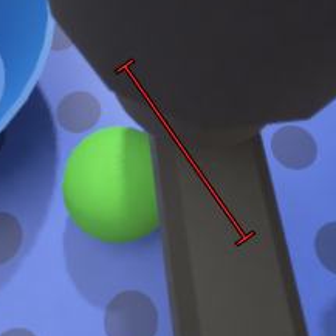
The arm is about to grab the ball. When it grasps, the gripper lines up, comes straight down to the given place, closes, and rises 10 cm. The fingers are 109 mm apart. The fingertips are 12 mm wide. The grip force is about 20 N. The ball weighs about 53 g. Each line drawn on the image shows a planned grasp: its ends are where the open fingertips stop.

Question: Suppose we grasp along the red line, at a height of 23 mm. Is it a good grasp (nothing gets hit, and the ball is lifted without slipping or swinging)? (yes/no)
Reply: no
